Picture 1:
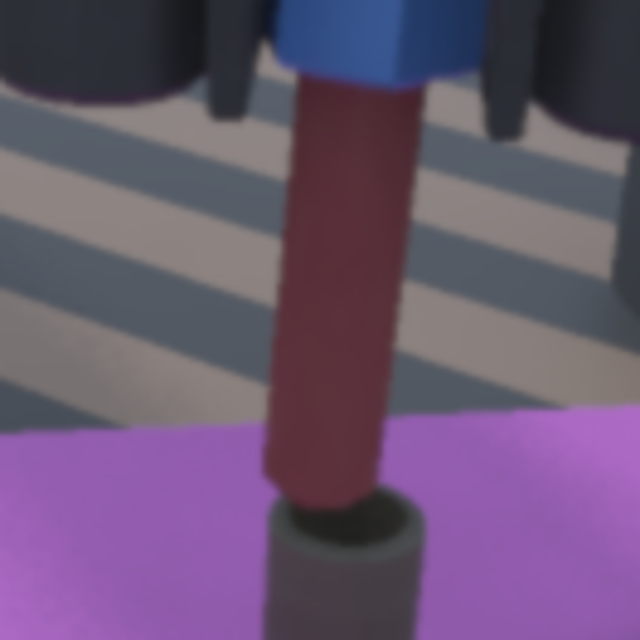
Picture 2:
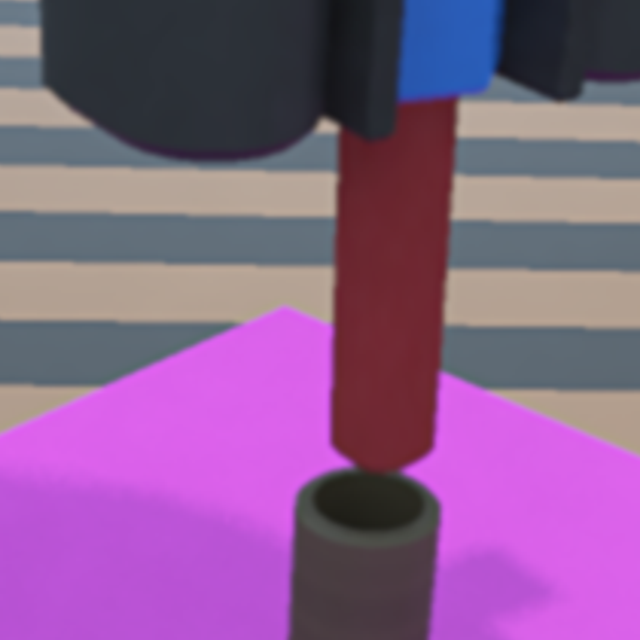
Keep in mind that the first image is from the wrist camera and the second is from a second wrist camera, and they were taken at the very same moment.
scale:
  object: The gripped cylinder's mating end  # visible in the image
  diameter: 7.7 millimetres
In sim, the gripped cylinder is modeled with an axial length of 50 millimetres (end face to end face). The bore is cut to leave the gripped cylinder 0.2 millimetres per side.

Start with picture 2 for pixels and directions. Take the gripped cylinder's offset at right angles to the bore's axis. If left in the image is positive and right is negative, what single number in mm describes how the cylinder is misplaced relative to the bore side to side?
-1 mm

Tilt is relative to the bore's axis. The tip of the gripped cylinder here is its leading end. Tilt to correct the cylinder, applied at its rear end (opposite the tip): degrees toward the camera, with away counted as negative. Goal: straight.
-2°

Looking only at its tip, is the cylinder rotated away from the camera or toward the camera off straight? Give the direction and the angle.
Away from the camera, 2°

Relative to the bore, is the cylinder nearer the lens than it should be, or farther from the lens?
Farther
